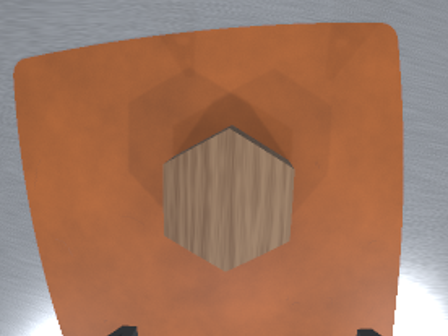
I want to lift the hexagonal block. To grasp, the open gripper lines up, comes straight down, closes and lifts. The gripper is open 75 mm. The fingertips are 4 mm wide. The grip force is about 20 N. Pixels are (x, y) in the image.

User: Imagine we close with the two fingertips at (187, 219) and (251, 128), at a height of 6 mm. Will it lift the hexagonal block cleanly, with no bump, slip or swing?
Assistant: No.
